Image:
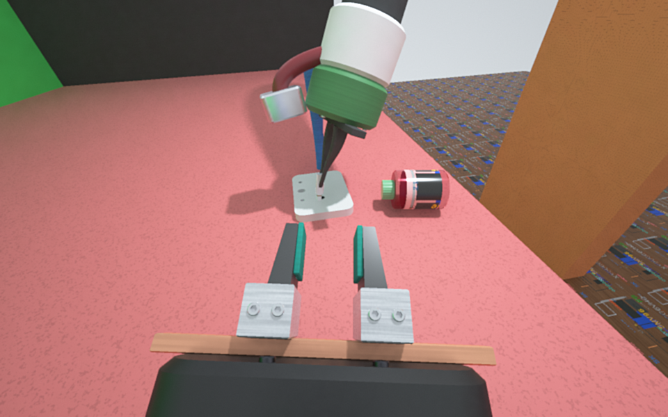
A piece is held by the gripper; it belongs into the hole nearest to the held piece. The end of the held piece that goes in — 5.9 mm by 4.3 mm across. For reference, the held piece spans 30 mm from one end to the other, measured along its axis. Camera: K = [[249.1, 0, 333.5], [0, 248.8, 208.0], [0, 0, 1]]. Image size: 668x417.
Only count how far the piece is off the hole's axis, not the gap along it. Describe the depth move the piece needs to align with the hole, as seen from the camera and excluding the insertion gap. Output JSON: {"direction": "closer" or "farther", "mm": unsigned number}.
{"direction": "farther", "mm": 5.1}
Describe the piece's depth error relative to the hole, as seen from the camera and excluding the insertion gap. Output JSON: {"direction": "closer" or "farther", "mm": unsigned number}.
{"direction": "closer", "mm": 5.1}
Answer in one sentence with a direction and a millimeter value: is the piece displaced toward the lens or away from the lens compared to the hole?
It is displaced 5.1 mm toward the lens.
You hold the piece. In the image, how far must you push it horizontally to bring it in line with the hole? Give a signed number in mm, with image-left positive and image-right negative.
-3.5 mm
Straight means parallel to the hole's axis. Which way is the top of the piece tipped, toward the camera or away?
away
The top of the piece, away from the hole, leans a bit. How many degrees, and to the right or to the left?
9° to the right
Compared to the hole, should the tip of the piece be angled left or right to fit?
Right.
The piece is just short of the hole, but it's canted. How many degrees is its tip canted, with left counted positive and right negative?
+9°
